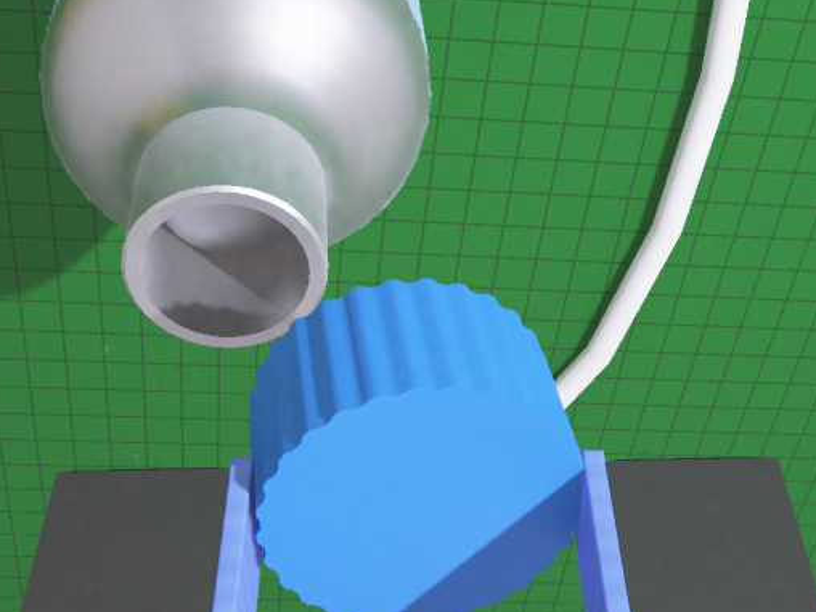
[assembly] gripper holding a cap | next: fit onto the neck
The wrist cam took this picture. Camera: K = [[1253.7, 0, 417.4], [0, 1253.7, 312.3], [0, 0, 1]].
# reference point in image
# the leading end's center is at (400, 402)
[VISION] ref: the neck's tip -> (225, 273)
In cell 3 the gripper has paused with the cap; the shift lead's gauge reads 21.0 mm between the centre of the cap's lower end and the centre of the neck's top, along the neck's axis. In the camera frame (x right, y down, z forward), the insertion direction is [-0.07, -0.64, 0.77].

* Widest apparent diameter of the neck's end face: 199 px
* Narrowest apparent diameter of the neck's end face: 155 px
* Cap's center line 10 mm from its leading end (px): (417, 482)
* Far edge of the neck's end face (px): (229, 347)
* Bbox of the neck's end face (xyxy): [125, 191, 323, 347]
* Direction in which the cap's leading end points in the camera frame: [-0.15, -0.59, 0.79]
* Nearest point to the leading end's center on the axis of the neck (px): (214, 420)
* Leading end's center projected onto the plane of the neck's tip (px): (387, 257)
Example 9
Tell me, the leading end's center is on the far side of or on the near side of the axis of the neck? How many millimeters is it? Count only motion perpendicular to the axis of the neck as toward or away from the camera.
Near side, 1.9 mm
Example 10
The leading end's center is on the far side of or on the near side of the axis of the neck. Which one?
Near side
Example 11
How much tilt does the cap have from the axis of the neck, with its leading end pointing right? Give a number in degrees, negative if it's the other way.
-4
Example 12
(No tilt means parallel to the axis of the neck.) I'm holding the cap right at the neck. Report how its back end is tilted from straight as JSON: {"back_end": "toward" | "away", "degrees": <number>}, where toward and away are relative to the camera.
{"back_end": "toward", "degrees": 3}
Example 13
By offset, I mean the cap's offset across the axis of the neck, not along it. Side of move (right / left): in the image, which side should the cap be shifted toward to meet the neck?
Left
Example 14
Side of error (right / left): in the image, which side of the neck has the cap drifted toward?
Right
